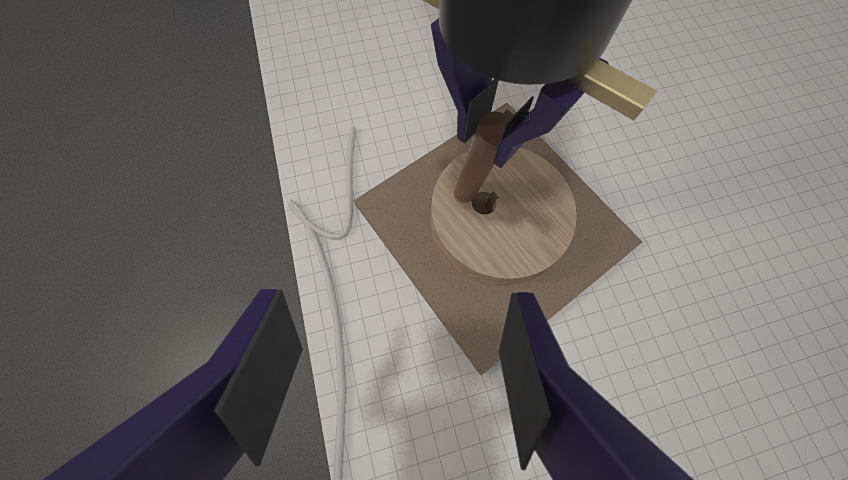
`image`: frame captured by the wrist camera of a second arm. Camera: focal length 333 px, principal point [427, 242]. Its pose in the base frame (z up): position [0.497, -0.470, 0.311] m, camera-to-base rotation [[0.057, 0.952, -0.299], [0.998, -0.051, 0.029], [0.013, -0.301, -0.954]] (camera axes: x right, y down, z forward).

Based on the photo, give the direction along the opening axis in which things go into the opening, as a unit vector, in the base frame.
[0.00, 0.00, -1.00]

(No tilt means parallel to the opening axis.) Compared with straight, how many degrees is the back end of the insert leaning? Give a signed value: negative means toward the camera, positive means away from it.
-8°

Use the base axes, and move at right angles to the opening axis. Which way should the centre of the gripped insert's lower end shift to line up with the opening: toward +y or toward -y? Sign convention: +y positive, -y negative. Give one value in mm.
14.8

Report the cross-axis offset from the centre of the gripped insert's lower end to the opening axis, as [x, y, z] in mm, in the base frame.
[8.0, 14.8, 0.0]

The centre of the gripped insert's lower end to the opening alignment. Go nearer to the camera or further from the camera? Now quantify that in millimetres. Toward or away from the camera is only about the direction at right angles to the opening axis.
1.7 mm nearer

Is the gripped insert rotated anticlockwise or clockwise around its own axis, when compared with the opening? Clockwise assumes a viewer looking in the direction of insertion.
anticlockwise

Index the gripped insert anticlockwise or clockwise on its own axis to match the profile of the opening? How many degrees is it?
13 degrees clockwise

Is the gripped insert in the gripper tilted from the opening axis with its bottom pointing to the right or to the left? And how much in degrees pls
4 degrees left

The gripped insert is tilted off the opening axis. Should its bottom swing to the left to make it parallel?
no

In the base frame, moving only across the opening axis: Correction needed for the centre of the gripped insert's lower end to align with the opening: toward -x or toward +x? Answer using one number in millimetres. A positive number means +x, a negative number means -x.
8.0

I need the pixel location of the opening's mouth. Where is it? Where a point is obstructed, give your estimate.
[484, 203]

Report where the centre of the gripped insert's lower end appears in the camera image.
[464, 191]

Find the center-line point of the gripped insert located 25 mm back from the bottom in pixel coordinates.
[470, 181]

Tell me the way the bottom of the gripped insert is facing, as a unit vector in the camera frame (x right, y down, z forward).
[-0.04, 0.15, 0.99]

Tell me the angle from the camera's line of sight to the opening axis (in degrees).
26

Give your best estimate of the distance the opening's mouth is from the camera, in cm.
26.7 cm

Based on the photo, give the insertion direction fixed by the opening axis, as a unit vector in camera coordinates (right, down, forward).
[-0.01, 0.30, 0.95]

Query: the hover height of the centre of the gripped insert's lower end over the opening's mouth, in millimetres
4.6

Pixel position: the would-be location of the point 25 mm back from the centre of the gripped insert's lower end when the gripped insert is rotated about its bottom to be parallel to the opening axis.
[469, 176]

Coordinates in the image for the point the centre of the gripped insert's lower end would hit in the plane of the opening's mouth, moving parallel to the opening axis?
[464, 194]
